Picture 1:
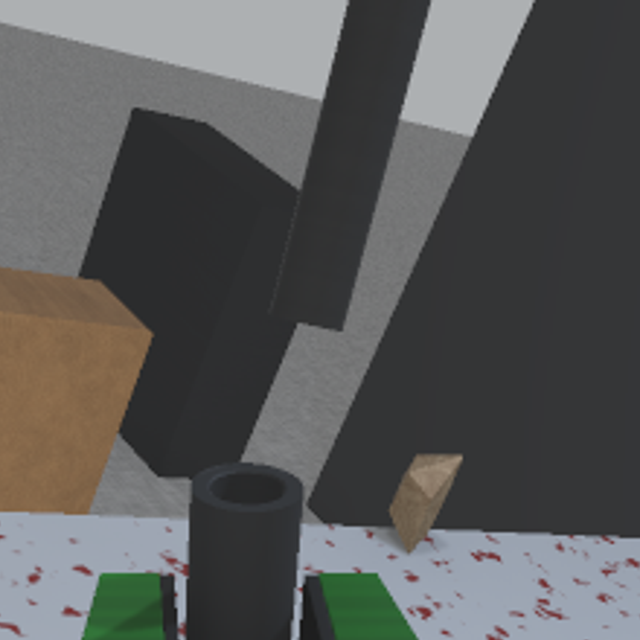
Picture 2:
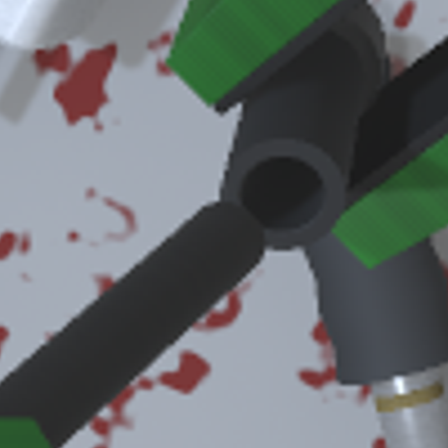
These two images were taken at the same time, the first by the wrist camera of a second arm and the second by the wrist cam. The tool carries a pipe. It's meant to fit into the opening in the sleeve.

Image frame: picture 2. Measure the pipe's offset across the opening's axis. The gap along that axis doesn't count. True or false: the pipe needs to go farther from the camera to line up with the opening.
True
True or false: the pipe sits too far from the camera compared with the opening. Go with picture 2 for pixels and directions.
False
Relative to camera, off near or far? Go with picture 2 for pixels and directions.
Near
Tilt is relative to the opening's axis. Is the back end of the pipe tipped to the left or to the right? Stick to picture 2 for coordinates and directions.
left
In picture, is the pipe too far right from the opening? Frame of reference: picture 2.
No
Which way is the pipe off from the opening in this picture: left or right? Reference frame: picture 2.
left
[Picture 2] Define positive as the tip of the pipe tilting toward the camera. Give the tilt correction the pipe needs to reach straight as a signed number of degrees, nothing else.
-5
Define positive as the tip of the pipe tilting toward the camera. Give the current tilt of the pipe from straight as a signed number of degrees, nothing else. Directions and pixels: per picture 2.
5
